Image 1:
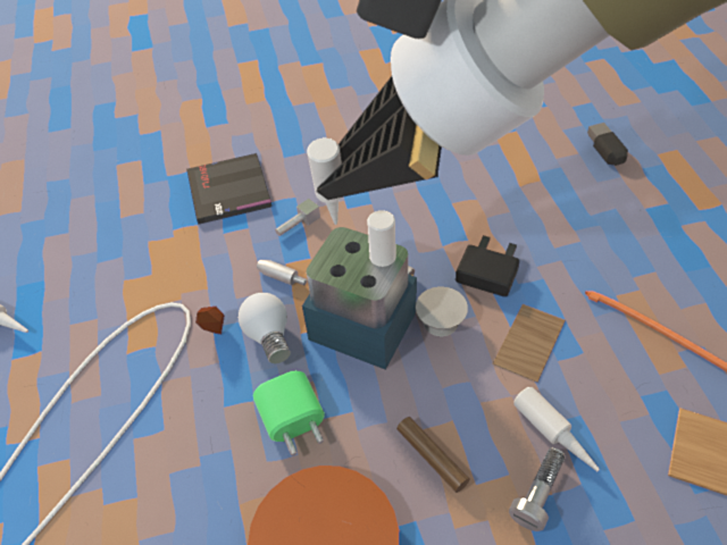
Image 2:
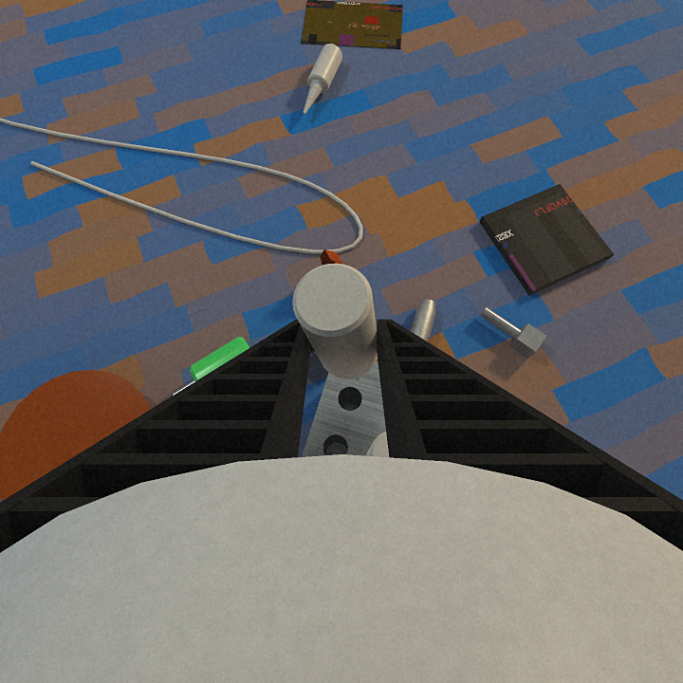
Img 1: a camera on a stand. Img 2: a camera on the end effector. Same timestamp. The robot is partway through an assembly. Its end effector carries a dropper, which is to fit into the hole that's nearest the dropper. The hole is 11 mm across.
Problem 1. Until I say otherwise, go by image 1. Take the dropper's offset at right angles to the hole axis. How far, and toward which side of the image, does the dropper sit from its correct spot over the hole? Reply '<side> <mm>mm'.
right 2.2mm
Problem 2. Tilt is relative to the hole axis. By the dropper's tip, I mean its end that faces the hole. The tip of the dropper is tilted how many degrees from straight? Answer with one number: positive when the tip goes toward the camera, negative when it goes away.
-6°
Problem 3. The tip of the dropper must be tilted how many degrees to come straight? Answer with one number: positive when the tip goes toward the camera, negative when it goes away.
+6°
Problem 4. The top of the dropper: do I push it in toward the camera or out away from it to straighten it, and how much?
Out away from the camera, 6 degrees
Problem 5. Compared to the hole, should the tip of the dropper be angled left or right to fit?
Left.
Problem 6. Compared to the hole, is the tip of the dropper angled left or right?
Right.
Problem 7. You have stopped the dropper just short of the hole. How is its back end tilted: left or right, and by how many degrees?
Left, 2°
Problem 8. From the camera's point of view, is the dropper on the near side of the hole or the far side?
The far side.
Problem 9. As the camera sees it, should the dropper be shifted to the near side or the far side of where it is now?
the near side
